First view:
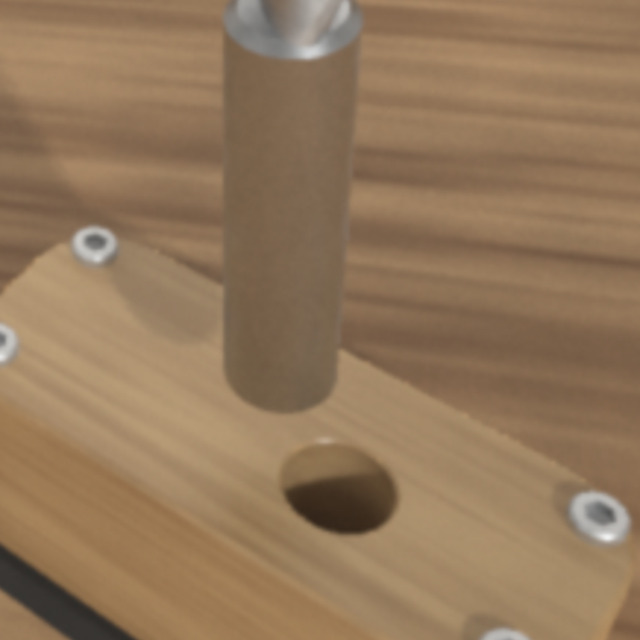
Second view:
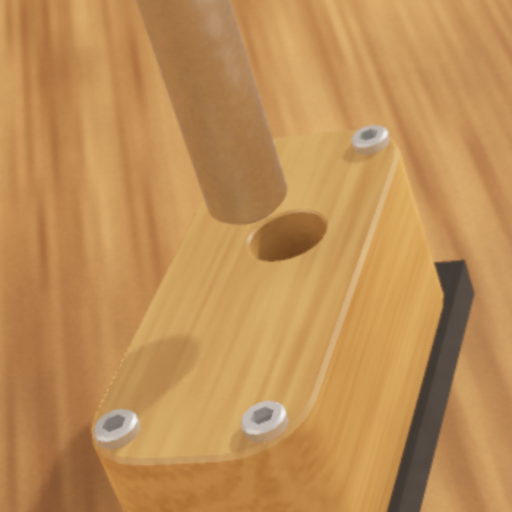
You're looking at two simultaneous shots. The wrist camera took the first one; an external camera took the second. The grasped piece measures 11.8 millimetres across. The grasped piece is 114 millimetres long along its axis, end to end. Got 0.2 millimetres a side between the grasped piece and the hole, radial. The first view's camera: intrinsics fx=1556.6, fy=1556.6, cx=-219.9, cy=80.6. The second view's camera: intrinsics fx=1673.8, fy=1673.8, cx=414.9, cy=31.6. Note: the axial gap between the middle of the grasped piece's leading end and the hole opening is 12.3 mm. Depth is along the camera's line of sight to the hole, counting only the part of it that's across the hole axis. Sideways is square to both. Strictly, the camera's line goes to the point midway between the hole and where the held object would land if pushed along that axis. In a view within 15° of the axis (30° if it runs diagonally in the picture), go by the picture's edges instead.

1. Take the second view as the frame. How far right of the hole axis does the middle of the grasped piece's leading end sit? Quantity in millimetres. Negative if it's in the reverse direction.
-3.6
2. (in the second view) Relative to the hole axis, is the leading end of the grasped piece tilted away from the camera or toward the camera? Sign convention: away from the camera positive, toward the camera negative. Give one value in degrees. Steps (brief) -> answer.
If it were straight, the grasped piece would be seen about 58° from end-on
It's seen about 54° from end-on
Its back end leans 58 - 54 = 4° toward the camera, so its leading end points away from the camera
Answer: 4
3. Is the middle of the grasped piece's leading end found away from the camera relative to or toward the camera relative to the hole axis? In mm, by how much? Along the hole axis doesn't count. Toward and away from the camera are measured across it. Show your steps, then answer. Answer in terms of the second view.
The second view: leading end at (249, 203), hole at (287, 234)
The first view: leading end at (279, 376), hole at (338, 485)
Let g be the gap along the axis, d the offset away from the second view's camera, and s the offset to the right in the second view
s ≈ -3.6 mm
In the second view it looks 6.1 mm out along the axis: 0.84 g + 0.55 d = 6.1
In the first view it looks -8.2 mm across the axis (right is positive): 0.99 d + 0.14 s = -8.2
Solving: g = 12.4 mm, d = -7.8 mm
Answer: toward, 7.8 mm
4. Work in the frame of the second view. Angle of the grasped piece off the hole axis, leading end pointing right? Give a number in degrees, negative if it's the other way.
-1
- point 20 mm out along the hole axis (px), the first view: (364, 368)
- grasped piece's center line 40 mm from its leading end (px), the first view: (289, 101)
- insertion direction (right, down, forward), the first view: [0.09, 0.77, 0.64]
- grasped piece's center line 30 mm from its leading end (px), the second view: (193, 31)
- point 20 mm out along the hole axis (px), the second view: (248, 125)
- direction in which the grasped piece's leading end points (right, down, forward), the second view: [0.20, 0.82, 0.54]
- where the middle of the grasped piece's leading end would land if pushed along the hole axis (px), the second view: (273, 270)
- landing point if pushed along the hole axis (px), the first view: (267, 446)
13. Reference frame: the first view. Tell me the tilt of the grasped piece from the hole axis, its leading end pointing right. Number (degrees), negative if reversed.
5
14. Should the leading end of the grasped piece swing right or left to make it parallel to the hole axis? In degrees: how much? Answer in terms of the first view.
left, 5°
